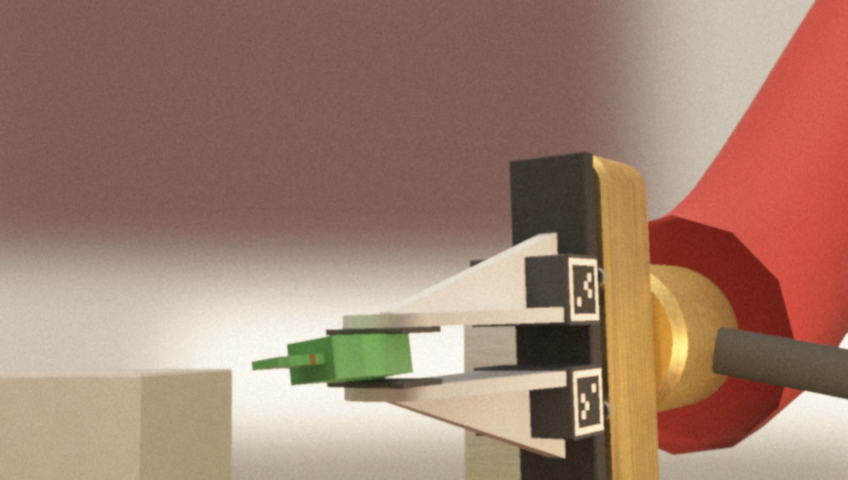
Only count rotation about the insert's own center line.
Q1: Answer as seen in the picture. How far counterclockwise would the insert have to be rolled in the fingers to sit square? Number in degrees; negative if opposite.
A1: -7
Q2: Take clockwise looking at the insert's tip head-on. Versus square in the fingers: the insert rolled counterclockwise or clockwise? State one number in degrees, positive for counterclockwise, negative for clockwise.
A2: 7
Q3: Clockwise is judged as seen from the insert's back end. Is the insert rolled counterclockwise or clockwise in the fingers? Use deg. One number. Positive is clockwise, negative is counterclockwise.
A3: 7
